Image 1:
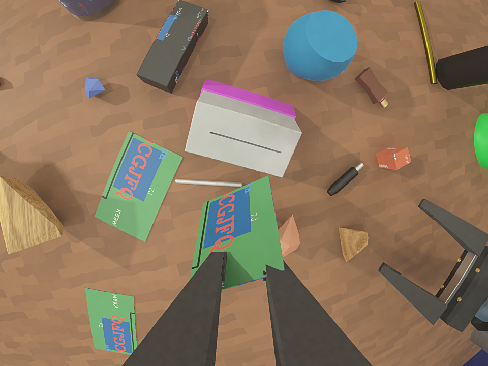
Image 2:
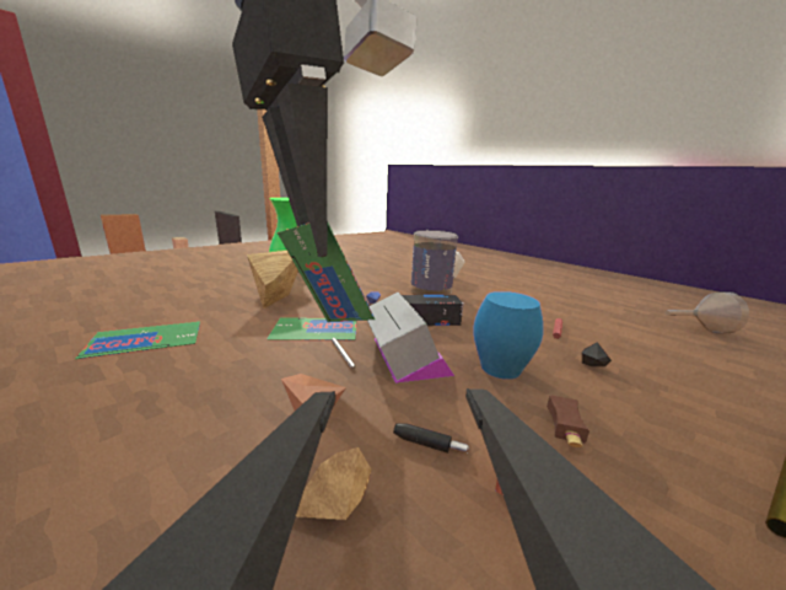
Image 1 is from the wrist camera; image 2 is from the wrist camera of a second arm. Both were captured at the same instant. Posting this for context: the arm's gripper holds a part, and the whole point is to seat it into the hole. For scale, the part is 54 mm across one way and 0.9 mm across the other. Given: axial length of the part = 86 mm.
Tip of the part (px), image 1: (234, 190)
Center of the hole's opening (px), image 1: (246, 142)
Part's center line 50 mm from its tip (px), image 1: (233, 237)
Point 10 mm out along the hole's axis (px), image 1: (246, 148)
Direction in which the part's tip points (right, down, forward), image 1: [-0.01, -0.53, 0.85]
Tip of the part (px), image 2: (350, 321)
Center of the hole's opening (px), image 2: (391, 316)
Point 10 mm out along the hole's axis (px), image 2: (386, 307)
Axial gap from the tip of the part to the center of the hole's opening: 14 mm
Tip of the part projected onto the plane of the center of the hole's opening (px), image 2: (357, 334)
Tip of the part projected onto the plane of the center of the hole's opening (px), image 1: (235, 180)

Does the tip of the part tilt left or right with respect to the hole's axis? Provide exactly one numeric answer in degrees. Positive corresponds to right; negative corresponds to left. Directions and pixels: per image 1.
0

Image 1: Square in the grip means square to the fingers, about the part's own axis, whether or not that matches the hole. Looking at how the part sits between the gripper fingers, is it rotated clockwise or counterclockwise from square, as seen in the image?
Counterclockwise

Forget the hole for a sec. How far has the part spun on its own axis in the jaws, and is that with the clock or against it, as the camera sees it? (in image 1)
26 degrees against the clock

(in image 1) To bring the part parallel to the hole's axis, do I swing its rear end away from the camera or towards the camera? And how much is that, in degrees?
0°

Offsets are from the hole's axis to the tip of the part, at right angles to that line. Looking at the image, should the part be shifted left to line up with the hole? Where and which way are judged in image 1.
No

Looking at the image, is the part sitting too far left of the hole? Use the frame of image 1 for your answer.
Yes

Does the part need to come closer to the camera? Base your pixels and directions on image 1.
Yes.

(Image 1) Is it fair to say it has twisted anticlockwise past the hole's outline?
Yes

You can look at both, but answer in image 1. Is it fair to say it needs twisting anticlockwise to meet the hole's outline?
No
